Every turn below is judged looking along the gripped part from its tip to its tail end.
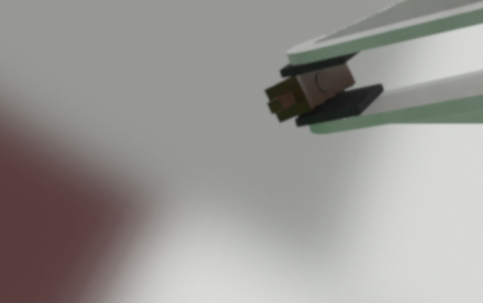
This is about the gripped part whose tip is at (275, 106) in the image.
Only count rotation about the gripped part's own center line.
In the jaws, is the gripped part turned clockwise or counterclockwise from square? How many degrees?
counterclockwise, 12°
